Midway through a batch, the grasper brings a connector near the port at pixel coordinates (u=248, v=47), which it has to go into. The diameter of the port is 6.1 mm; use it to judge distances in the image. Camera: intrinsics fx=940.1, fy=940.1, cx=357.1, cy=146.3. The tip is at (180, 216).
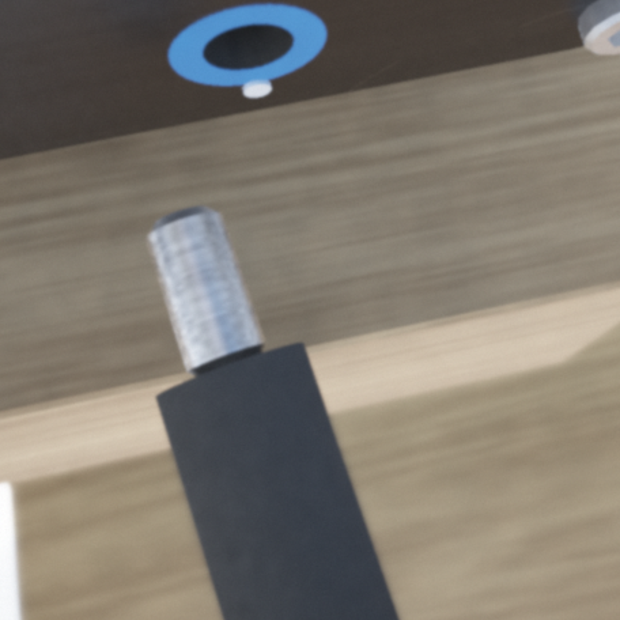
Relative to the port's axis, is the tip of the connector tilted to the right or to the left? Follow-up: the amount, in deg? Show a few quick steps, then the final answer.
Tip at (180, 216)
20 mm back along its center line: (274, 505)
If it were straight, that would be at (228, 520)
The difference has a component of 47.9 px to the right
At about 16.17 px/mm, that's 47.9 / 16.17 = 3.0 mm
Its rear end leans asin(3.0 / 20) = 9° that way, so its tip points to the left
=> 9 degrees left
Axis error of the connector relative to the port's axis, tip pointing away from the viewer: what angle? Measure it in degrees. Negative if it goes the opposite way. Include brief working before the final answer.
If it were straight, the connector would be seen about 71° from end-on
It's seen about 76° from end-on
Its rear end leans 76 - 71 = 5° away from the viewer, so its tip points toward the viewer
=> -5
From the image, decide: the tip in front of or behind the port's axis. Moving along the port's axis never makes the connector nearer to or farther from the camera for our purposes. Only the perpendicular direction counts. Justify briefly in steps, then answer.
Tip at (180, 216), port at (248, 47)
Gap along the axis ≈ 8.0 mm
Pushed straight in, it lands at (164, 113)
Its miss has a component of 51.4 px away from the viewer
Scale that way ≈ 6.58 px/mm
Offset = 51.4 / 6.58 = 7.8 mm
=> Behind
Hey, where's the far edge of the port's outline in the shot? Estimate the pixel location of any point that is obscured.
(250, 68)
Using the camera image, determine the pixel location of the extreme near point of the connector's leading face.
(178, 210)
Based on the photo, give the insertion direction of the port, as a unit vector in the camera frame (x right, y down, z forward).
[-0.21, -0.91, 0.36]
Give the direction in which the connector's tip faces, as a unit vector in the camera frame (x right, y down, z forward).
[-0.35, -0.91, 0.24]
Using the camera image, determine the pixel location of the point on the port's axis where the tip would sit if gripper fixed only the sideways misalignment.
(270, 158)
